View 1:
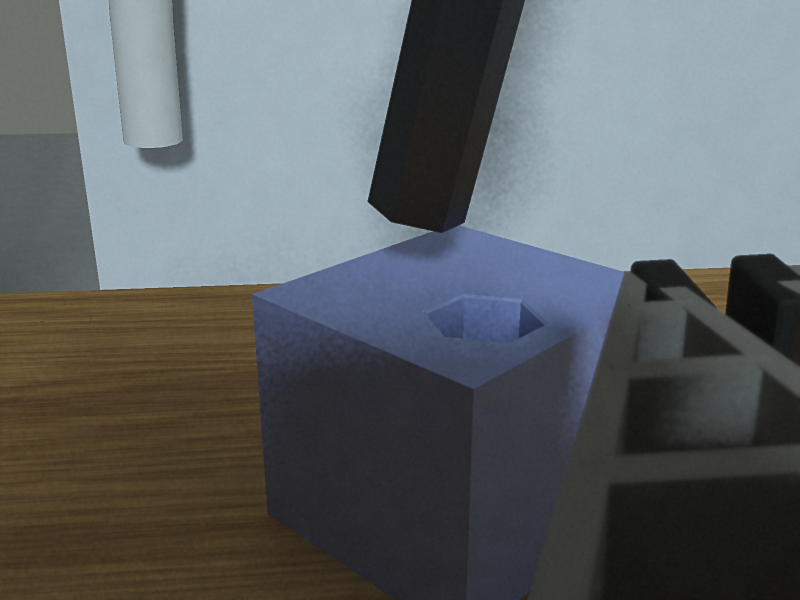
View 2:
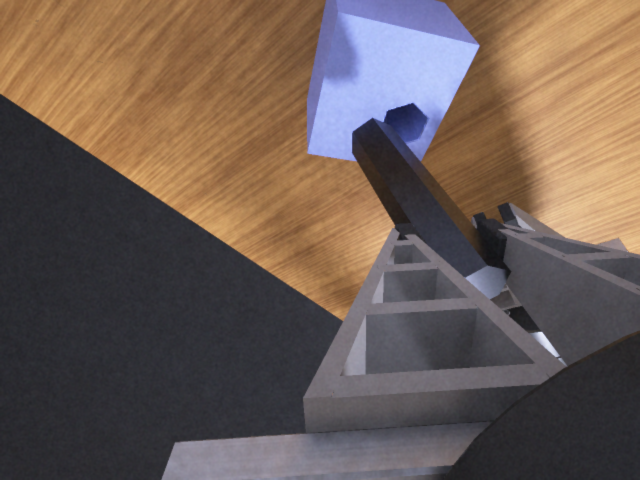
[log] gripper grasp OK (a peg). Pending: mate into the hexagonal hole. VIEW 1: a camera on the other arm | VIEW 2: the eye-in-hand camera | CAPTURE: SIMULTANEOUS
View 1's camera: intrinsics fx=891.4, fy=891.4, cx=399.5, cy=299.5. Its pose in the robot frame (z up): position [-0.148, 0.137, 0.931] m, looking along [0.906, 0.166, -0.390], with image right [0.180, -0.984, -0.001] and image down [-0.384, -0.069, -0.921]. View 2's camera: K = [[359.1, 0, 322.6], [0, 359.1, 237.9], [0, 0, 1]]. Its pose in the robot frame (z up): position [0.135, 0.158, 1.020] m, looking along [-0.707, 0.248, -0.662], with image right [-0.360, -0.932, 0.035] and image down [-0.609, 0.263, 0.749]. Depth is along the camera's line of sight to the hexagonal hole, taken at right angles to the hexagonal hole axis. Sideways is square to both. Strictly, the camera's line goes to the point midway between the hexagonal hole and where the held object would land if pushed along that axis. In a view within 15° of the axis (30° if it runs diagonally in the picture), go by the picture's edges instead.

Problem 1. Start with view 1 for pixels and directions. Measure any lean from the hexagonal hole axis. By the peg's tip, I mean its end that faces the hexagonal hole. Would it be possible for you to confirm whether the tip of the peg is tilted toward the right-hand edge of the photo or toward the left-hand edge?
It is tilted toward the left-hand edge.
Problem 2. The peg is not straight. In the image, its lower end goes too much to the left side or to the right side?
left
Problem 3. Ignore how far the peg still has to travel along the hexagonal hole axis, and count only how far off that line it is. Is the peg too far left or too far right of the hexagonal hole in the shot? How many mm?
Left, 15 mm
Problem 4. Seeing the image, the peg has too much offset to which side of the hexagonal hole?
The left
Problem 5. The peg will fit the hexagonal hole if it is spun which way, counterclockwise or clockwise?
clockwise
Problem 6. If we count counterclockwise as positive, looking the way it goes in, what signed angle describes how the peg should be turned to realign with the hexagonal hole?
-14°
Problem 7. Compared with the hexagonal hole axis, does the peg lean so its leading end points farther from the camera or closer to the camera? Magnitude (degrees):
farther, 2 degrees
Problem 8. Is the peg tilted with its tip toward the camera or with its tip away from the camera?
It's tilted 2° with its tip away from the camera.
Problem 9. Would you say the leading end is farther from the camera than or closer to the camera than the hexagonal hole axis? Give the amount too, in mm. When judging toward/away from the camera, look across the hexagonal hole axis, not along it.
farther, 13 mm
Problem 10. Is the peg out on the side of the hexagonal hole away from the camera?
Yes
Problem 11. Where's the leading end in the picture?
(416, 212)
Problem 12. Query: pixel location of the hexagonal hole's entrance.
(484, 317)
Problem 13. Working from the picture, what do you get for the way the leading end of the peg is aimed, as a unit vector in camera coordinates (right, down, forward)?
[-0.22, 0.88, 0.42]
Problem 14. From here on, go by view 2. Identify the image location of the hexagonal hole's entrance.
(403, 125)
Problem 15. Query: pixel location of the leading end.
(371, 139)
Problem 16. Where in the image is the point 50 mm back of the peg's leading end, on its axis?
(415, 203)
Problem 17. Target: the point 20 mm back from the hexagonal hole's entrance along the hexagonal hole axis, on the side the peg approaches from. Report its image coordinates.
(411, 148)
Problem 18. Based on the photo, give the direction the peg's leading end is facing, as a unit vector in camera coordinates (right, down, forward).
[-0.24, -0.67, 0.70]
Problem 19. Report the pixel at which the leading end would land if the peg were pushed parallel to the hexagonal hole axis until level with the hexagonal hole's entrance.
(366, 118)
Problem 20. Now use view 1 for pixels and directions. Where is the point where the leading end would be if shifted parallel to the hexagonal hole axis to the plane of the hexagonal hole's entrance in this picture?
(415, 291)
